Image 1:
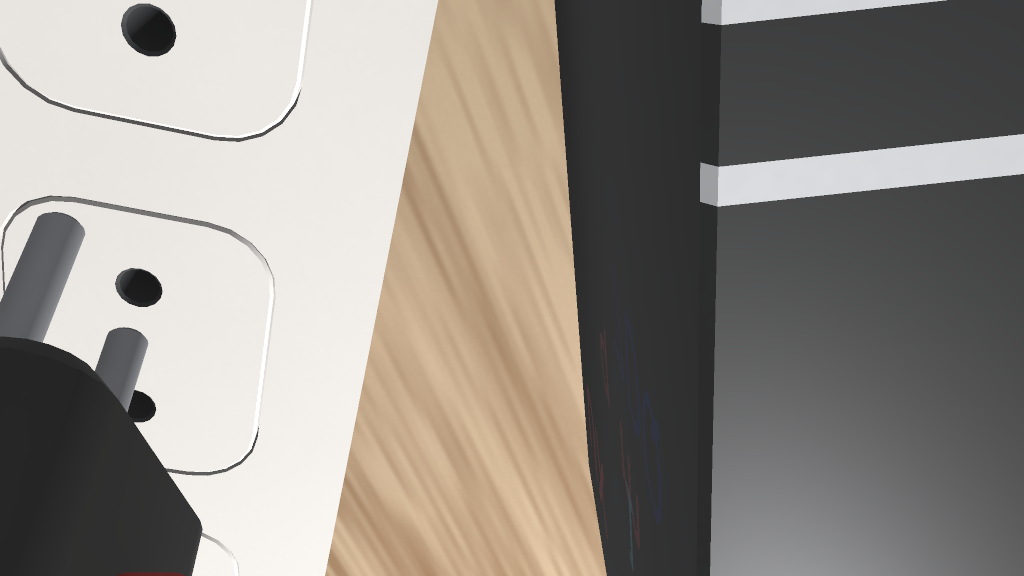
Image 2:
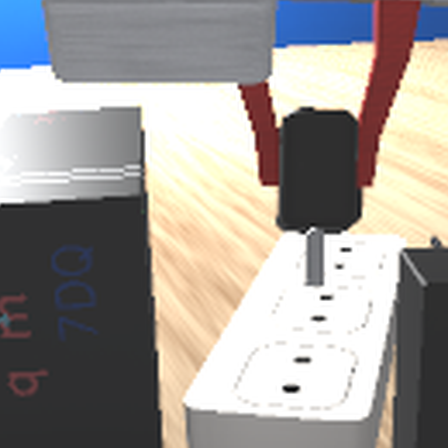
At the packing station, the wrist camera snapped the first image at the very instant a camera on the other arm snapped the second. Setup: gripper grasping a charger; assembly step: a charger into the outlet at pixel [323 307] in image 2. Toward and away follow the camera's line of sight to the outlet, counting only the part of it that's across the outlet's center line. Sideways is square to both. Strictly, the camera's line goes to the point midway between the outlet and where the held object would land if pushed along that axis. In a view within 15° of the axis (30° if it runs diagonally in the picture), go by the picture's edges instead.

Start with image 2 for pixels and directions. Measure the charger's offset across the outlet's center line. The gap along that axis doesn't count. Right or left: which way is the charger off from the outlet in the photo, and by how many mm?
Left, 3.2 mm

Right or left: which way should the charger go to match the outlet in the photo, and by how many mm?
Right, 3.2 mm

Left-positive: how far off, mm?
3.2 mm

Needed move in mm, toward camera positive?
-19.3 mm

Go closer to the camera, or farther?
Farther.

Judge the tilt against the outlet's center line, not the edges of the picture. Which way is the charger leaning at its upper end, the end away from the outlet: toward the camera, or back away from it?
Back away from it

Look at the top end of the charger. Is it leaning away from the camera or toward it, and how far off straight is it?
Away from the camera, 21.7 degrees

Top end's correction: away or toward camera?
toward
